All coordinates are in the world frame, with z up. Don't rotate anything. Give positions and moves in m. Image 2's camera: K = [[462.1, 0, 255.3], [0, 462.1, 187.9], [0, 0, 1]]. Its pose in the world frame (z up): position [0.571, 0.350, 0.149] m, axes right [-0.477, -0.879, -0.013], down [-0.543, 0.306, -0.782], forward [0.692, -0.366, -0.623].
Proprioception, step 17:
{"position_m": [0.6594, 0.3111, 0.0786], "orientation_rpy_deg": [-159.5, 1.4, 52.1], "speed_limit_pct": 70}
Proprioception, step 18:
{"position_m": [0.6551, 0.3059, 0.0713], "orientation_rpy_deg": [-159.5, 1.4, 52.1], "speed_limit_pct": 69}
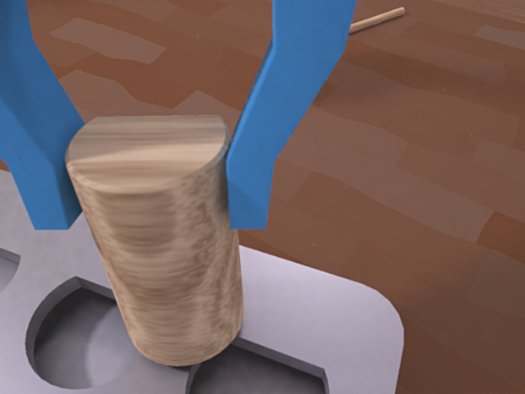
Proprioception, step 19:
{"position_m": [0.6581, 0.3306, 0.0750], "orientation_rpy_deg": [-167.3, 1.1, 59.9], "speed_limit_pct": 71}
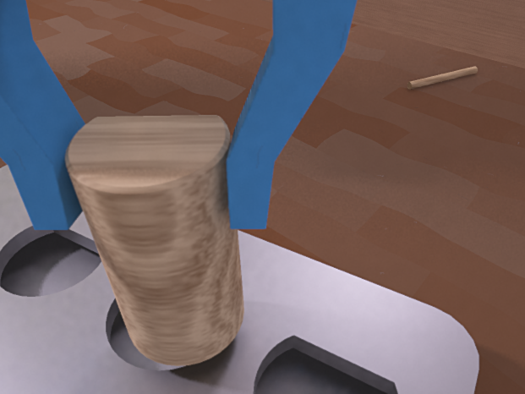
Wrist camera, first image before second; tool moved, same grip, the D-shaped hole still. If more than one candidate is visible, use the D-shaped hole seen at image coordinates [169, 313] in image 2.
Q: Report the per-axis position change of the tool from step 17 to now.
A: [-0.0013, 0.0195, -0.0036]

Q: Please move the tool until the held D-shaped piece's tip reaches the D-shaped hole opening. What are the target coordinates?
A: [0.6651, 0.3347, 0.0697]
